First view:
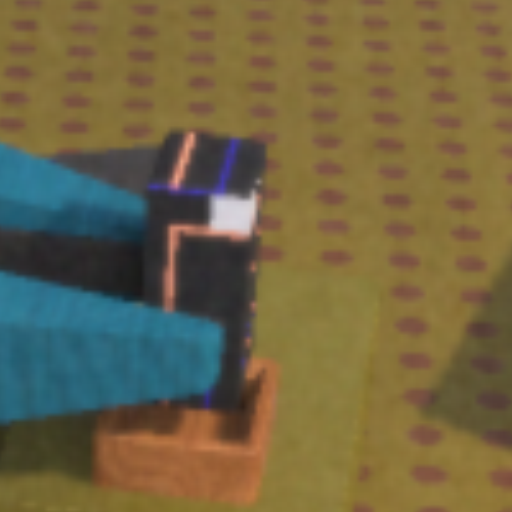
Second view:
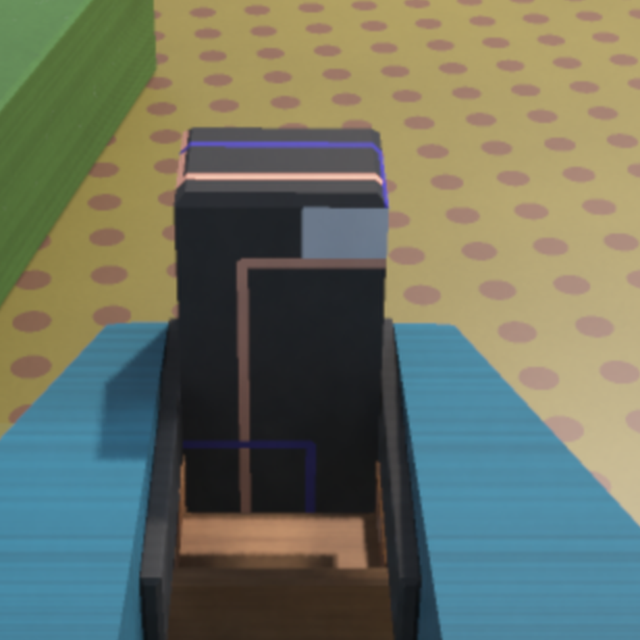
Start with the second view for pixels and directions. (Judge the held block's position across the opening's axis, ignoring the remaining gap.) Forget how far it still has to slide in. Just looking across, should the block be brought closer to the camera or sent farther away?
closer
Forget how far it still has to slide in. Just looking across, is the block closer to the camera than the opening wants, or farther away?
farther away
